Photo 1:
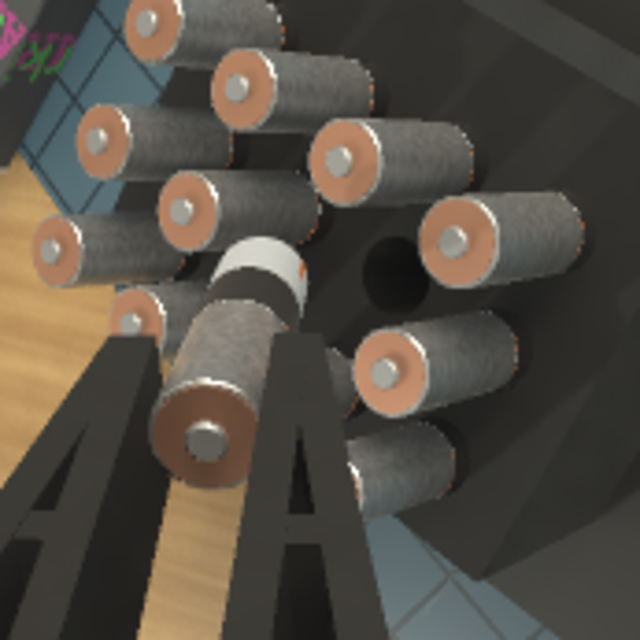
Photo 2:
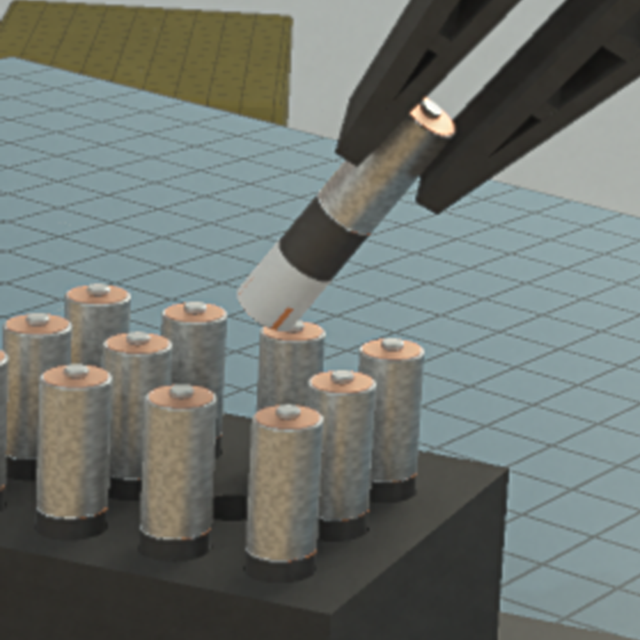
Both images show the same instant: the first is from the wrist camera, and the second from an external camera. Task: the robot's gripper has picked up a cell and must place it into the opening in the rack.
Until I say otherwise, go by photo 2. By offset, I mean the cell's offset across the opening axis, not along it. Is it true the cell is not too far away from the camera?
No
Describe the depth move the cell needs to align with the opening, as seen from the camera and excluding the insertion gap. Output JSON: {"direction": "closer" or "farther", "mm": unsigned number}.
{"direction": "closer", "mm": 2.0}
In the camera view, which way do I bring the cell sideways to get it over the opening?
To the left
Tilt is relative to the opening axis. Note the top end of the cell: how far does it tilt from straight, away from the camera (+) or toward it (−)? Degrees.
-13.8°
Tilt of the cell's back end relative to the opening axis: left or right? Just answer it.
right
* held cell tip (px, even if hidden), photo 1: (262, 279)
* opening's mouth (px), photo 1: (395, 275)
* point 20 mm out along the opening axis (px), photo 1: (307, 286)
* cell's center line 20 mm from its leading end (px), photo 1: (241, 340)
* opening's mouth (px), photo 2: (232, 507)
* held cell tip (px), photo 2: (264, 309)
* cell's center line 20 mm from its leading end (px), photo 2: (337, 221)
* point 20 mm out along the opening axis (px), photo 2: (237, 392)
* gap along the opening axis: 33.5 mm
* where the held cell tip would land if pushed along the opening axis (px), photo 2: (254, 503)
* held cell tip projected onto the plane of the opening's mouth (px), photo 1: (417, 263)
